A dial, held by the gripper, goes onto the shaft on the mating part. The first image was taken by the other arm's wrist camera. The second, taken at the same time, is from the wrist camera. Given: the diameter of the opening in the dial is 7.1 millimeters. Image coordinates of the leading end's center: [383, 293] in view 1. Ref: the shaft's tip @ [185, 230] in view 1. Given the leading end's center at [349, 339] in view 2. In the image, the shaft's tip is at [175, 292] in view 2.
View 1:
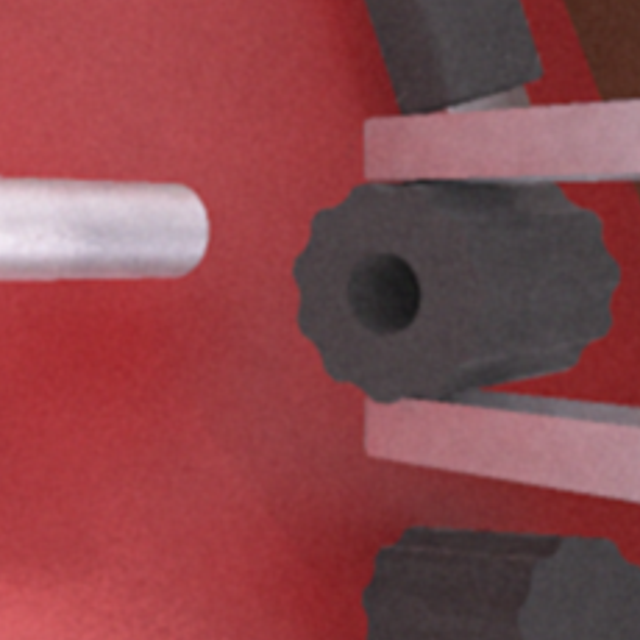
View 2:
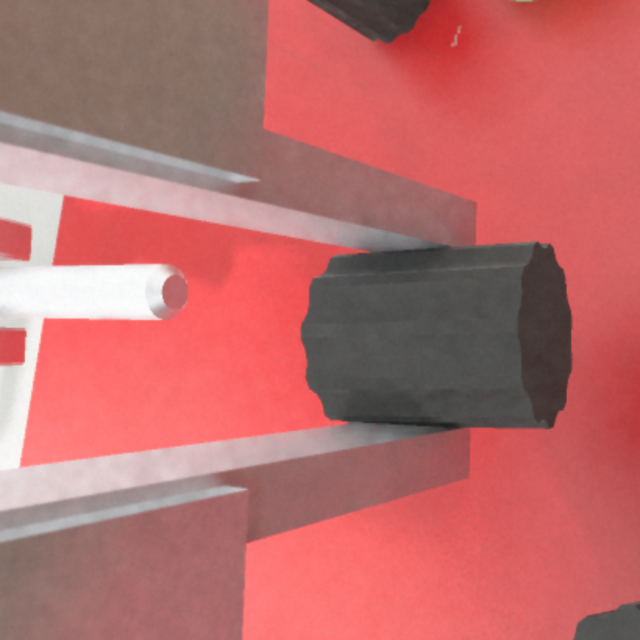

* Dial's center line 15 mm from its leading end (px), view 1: [478, 281]
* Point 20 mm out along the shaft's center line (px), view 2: [312, 292]
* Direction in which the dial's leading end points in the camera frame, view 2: [-0.94, 0.04, 0.35]
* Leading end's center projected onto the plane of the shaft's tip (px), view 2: [178, 334]
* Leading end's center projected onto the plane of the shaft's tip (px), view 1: [176, 299]
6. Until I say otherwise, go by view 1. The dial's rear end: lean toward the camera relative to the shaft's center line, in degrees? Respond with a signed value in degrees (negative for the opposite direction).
-3
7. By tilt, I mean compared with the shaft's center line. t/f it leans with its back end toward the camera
false
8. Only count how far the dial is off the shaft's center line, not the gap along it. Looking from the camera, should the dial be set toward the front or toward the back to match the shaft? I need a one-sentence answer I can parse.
It should be set toward the front.
